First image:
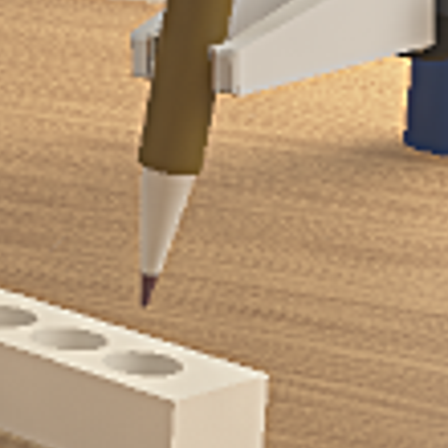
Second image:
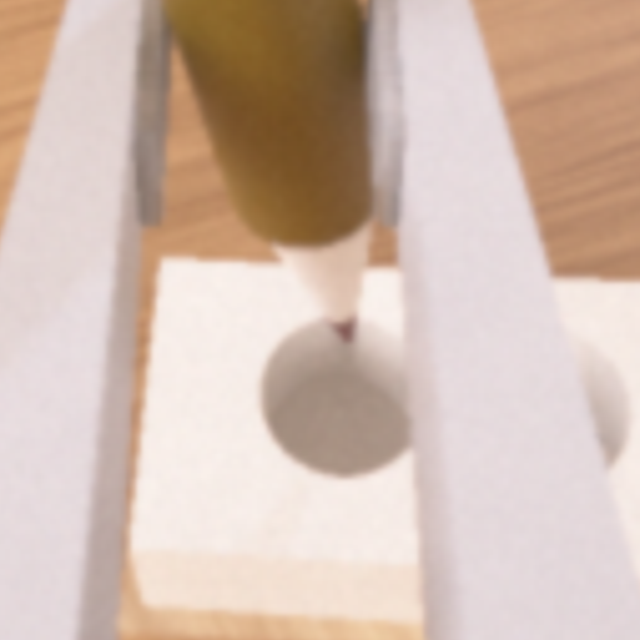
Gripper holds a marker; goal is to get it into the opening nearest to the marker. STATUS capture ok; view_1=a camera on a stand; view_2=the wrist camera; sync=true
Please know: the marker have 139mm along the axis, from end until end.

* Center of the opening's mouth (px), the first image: (142, 363)
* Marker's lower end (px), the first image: (143, 306)
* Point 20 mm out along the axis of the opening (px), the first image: (147, 296)
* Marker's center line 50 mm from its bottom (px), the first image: (173, 142)
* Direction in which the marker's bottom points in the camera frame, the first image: [-0.14, 0.96, 0.24]
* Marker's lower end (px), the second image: (348, 337)
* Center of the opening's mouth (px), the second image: (342, 394)
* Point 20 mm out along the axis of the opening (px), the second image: (346, 334)
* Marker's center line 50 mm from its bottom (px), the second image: (299, 145)
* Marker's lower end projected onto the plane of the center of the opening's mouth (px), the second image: (345, 387)
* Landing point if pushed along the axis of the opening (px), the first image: (139, 363)
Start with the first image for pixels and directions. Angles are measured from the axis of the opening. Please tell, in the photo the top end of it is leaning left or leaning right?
right
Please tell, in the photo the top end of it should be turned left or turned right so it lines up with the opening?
left
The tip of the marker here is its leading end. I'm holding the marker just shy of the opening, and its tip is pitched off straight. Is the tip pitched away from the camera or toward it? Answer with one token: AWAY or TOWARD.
AWAY
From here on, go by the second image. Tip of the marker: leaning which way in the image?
Right
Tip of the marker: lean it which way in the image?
Left
